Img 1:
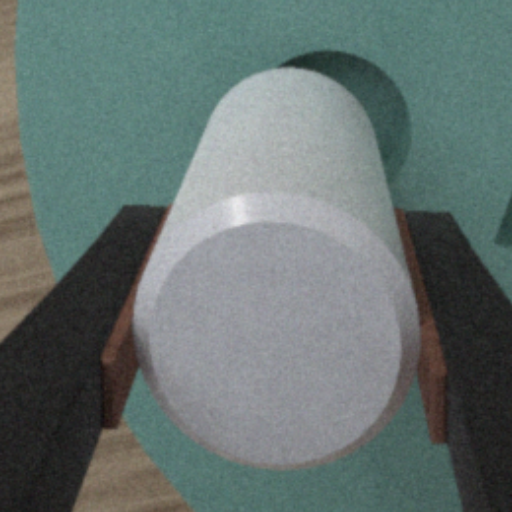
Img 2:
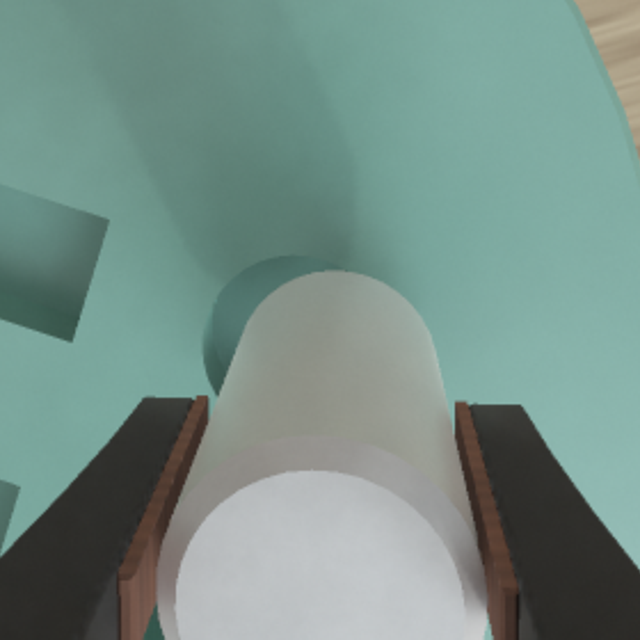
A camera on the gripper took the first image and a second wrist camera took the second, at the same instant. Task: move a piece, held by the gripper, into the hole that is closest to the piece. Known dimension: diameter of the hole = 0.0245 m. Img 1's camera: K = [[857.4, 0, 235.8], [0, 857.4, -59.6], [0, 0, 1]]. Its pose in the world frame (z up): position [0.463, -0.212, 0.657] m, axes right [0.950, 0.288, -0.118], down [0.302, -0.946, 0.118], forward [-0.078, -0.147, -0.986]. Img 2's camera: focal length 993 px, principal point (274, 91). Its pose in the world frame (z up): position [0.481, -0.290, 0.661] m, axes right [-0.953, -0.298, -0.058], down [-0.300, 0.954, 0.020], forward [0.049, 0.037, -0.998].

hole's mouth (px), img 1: (328, 130)
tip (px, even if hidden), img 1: (289, 149)
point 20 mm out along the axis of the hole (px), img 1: (327, 183)
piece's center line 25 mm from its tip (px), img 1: (284, 218)
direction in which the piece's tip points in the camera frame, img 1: [0.09, -0.07, 0.99]
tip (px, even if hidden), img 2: (336, 364)
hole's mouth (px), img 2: (295, 348)
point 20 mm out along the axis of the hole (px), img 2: (288, 398)
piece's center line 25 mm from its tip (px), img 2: (330, 452)
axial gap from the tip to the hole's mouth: 0.79 cm
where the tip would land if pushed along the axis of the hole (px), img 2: (336, 346)
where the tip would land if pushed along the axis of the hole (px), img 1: (292, 131)

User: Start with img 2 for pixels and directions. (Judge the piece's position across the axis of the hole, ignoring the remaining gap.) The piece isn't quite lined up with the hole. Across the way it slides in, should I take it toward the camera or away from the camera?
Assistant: away

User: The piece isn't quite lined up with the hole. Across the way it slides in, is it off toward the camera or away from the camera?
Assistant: toward

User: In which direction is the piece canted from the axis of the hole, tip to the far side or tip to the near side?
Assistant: near side

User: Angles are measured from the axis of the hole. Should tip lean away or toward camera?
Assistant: away

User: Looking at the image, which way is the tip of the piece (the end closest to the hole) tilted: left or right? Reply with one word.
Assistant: right

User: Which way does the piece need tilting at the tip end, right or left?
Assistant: Left
